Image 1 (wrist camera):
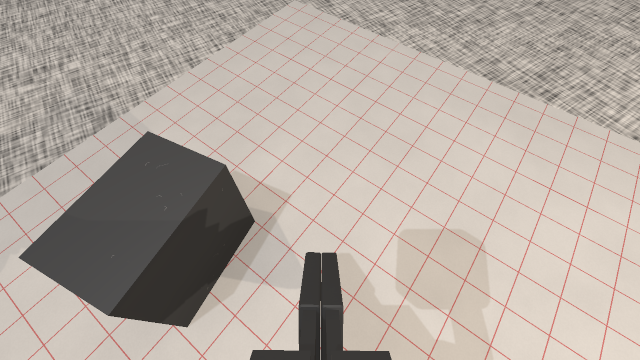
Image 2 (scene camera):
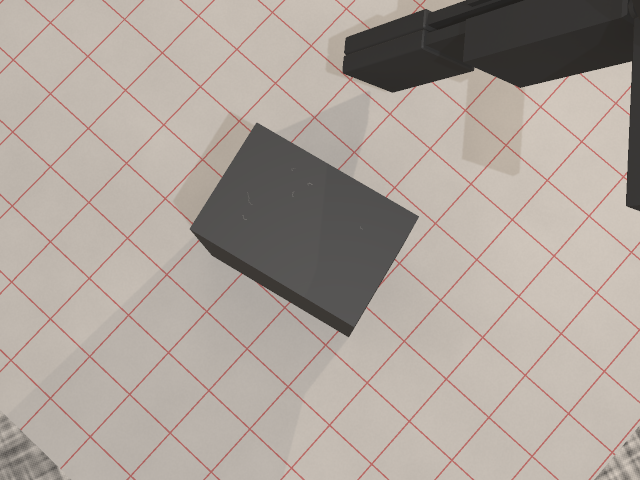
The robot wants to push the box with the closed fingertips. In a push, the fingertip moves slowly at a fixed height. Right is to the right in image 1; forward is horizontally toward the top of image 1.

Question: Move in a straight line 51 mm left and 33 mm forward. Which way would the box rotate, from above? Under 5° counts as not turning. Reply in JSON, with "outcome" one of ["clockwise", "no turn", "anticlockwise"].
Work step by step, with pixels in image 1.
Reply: The push goes from (321, 278) to (224, 214).
In image 1, it goes mostly left.
The center of mass is at (168, 234). Projected to the push's height, it's at (180, 243).
The push's line passes above the center of mass.
Pushing left, above the center of mass, turns it counterclockwise.
Answer: {"outcome": "anticlockwise"}
